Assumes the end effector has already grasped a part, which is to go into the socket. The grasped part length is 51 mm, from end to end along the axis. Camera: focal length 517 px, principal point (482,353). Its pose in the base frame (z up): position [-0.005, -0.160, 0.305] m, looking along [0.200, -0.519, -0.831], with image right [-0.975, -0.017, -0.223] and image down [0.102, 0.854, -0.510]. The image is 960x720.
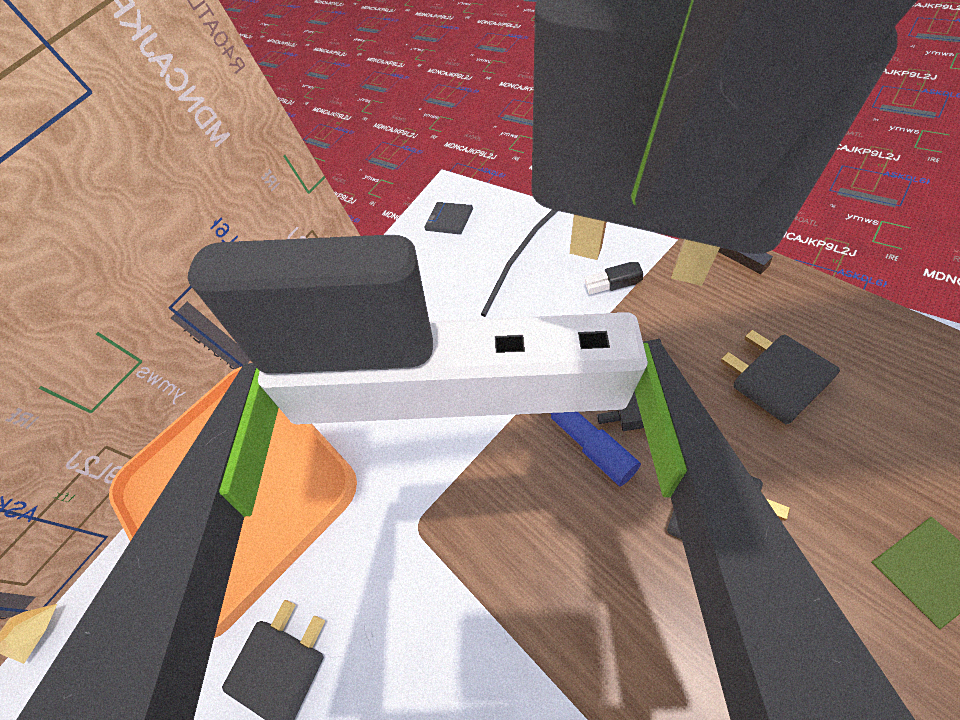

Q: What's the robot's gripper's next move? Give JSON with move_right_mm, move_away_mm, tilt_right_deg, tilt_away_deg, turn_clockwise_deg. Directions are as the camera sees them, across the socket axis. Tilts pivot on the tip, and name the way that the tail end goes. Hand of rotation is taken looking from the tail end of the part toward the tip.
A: {"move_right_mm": -14.3, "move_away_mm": -6.4, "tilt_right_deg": 2, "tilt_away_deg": 1, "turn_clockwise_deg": -24}

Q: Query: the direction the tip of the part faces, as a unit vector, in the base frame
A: [0.16, 0.00, -0.99]

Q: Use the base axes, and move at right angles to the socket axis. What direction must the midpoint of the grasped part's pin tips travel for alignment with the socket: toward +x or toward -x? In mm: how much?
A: +x, 15 mm

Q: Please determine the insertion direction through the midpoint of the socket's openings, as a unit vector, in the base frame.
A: [0.20, 0.00, -0.98]

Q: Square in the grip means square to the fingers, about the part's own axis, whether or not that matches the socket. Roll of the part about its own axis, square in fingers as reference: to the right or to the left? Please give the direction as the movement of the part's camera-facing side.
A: left
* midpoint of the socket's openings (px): (551,341)
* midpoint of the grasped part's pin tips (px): (635,263)
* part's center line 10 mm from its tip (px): (644,230)
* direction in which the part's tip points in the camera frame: [0.07, 0.52, 0.85]
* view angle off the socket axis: 33.1 degrees
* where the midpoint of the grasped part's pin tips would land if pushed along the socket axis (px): (610,335)
